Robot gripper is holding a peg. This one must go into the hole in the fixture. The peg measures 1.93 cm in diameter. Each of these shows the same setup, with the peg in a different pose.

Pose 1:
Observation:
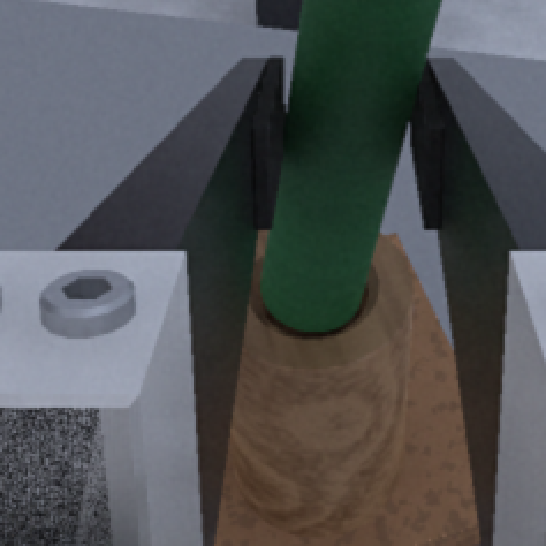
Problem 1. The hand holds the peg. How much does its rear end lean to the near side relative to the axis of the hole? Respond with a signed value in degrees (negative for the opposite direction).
4
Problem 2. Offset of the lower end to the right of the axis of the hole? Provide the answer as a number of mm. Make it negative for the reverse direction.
0
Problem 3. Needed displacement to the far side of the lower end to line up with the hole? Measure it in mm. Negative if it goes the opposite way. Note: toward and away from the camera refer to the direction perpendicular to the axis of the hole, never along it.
2
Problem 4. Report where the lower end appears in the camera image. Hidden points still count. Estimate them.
x=311, y=288
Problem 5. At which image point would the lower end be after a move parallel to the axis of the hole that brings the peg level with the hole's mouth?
x=311, y=294
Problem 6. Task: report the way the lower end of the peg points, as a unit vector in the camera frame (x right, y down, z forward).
[-0.15, 0.71, 0.69]

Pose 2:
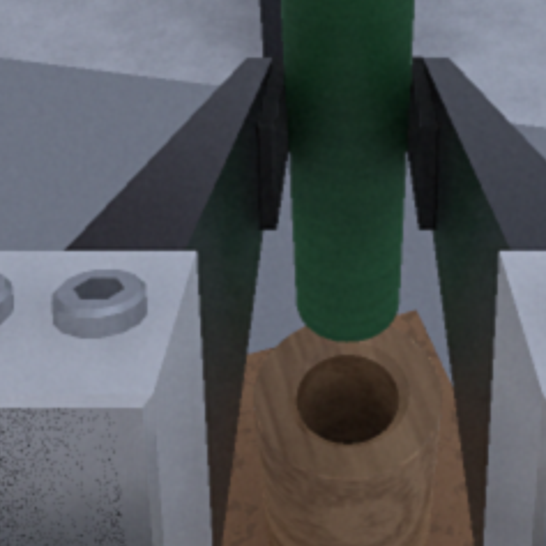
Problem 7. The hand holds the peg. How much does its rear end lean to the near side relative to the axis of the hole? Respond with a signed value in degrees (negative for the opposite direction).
0
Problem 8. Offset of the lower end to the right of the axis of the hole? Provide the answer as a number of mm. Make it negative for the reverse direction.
0
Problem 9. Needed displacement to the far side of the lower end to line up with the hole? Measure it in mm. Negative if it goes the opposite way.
0
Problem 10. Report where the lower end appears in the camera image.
x=347, y=300
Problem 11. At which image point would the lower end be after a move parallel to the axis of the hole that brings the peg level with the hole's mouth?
x=347, y=392
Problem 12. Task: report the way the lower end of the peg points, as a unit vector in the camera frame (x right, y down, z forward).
[0.00, 0.76, 0.65]

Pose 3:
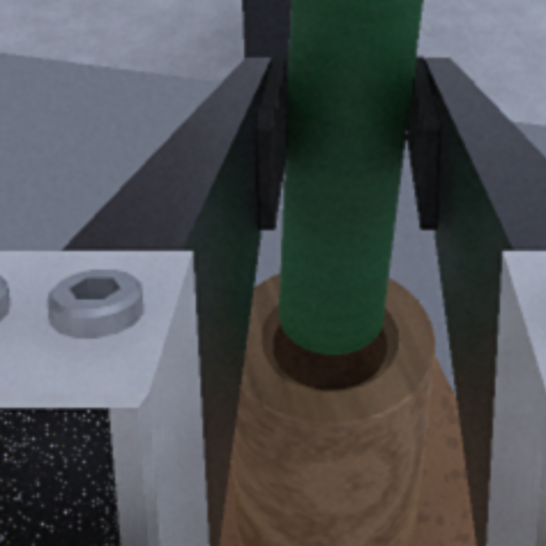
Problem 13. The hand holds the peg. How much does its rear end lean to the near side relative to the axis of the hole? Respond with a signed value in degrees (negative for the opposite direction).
0
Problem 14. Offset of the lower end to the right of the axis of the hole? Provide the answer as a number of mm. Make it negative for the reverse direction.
0
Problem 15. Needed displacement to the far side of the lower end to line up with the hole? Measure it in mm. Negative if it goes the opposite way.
-2
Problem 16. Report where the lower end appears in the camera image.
x=331, y=313
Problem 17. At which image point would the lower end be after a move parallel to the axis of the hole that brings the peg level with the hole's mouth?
x=330, y=328
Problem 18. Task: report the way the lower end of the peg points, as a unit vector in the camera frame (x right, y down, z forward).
[-0.07, 0.81, 0.58]

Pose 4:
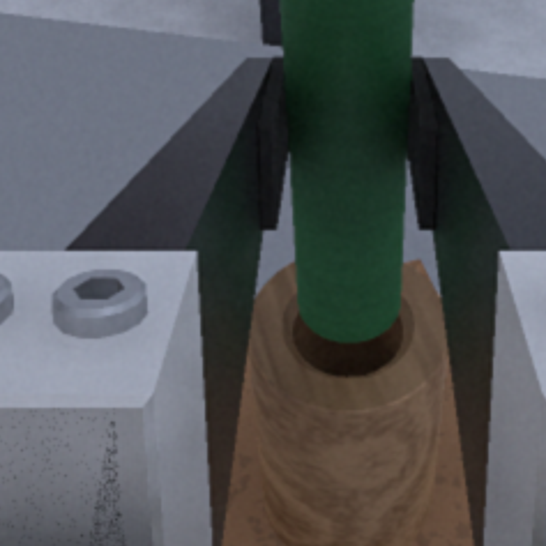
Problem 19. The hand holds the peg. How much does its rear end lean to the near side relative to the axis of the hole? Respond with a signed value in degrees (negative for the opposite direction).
0
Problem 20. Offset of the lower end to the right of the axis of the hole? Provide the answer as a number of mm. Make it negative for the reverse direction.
0
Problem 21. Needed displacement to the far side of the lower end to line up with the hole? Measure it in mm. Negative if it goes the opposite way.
0
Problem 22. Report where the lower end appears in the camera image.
x=349, y=300
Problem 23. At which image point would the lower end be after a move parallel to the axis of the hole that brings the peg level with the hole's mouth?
x=349, y=323
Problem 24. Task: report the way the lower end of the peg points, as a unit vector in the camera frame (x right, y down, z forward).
[0.01, 0.76, 0.65]

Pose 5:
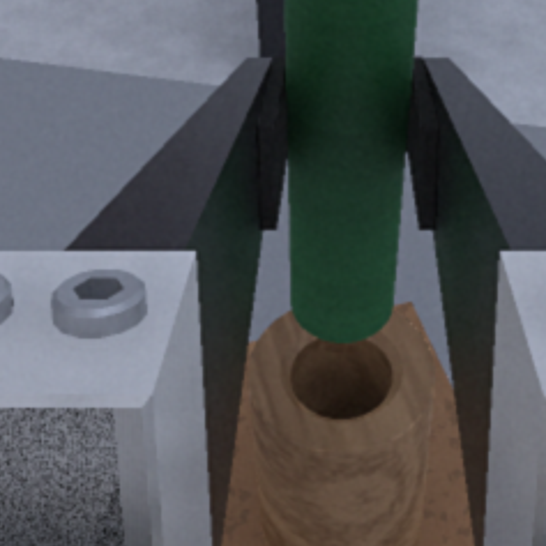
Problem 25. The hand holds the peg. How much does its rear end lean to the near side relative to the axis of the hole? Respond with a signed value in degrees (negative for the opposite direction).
1
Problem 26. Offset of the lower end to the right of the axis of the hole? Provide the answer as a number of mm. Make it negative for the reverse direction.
0
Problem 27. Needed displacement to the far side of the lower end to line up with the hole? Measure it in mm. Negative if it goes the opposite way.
4
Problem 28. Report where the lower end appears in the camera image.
x=342, y=300
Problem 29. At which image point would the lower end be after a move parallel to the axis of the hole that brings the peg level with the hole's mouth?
x=342, y=387
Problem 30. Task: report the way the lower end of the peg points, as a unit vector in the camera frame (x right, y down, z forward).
[-0.02, 0.76, 0.65]

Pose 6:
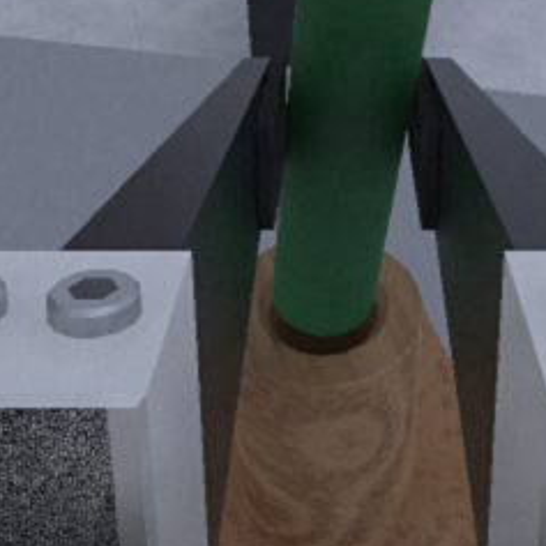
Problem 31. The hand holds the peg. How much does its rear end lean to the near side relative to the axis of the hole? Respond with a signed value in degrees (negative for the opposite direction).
6
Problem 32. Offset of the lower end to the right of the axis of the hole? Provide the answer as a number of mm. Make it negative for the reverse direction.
0
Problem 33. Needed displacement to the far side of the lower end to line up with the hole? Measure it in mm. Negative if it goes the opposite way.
3
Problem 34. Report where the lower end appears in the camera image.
x=323, y=292
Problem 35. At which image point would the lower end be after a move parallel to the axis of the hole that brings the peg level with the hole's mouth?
x=323, y=315
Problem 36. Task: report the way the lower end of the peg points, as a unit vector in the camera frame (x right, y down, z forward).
[-0.10, 0.73, 0.68]

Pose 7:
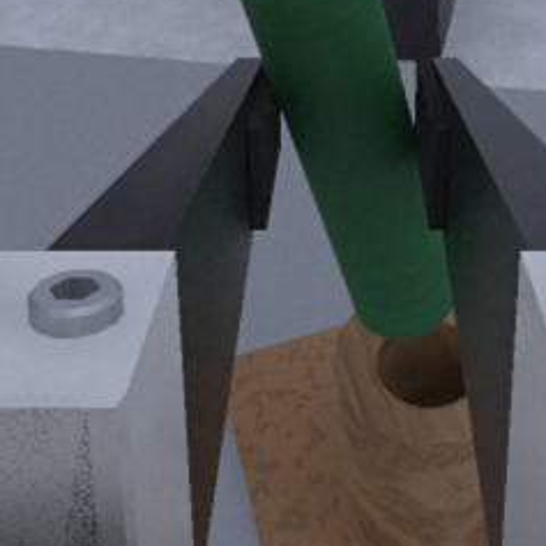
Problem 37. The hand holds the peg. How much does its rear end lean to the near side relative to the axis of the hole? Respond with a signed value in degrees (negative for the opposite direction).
0
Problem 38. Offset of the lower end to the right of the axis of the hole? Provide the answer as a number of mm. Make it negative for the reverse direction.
-4
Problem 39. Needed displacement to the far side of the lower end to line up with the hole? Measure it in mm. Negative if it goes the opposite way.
3
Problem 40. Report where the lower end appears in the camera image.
x=405, y=296
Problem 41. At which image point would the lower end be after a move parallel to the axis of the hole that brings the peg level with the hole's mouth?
x=409, y=369
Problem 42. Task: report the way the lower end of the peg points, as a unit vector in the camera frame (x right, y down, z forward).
[0.23, 0.74, 0.63]

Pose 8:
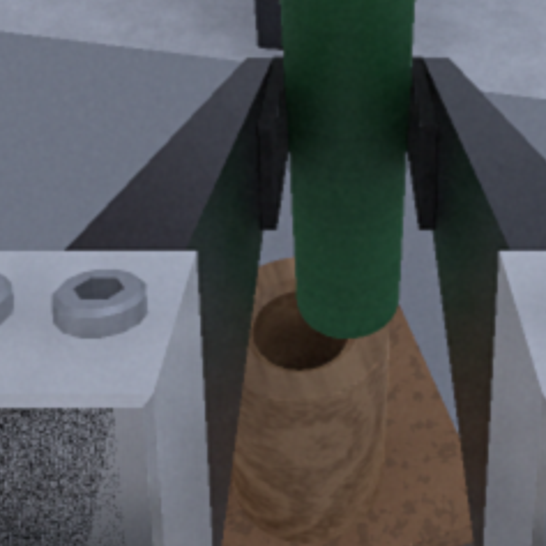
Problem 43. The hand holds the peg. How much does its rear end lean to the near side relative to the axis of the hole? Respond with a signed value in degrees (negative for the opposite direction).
1
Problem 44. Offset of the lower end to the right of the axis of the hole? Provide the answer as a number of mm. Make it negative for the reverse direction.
10
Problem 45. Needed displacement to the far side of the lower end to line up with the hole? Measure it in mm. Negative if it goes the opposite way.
16
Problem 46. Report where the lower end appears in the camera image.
x=347, y=296
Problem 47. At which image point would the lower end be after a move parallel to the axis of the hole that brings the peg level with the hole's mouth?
x=347, y=386
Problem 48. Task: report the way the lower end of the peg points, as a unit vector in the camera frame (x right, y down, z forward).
[0.00, 0.74, 0.67]
